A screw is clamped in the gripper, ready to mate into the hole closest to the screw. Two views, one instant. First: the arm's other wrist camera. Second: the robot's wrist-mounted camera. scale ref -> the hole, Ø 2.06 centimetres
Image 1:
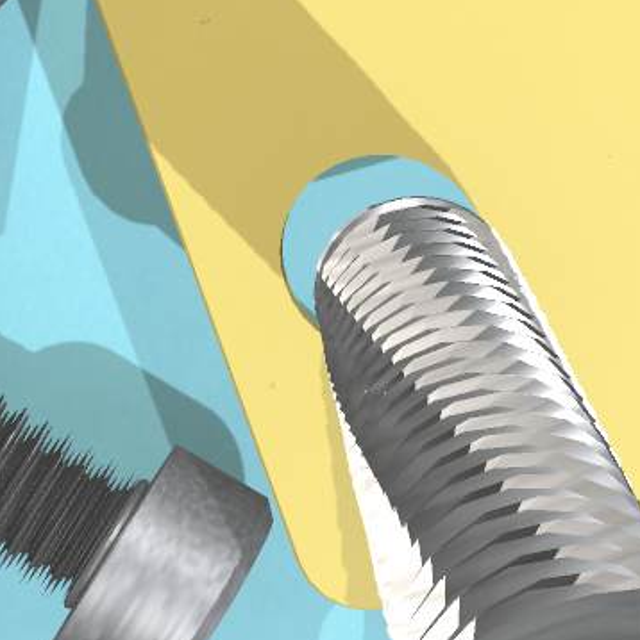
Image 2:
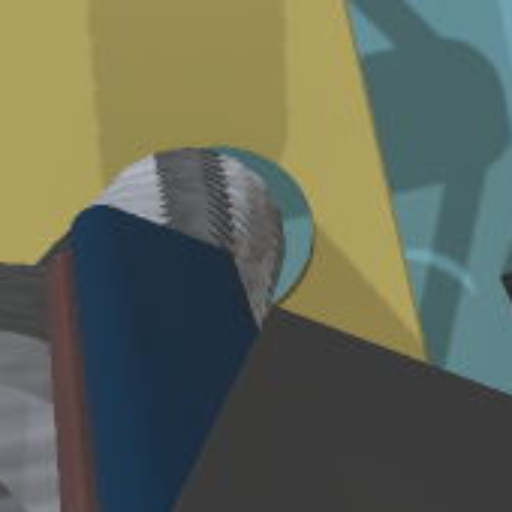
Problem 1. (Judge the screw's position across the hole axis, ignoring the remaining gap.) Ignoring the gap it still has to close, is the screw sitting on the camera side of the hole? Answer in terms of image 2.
Yes

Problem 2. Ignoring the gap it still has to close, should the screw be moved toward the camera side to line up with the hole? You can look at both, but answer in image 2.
No

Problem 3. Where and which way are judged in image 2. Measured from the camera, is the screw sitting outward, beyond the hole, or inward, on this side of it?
Inward

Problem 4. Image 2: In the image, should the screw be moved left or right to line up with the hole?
Right

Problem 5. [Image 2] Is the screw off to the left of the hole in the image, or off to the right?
It's off to the left.

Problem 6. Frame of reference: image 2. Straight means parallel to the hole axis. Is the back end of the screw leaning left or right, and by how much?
Left, 9°

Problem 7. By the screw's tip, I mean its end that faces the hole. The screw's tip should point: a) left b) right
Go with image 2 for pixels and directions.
a

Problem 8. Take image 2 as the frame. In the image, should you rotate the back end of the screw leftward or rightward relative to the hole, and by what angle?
Rightward, 9°

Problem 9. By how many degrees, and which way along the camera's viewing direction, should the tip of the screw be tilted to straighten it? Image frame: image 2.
10° toward the camera
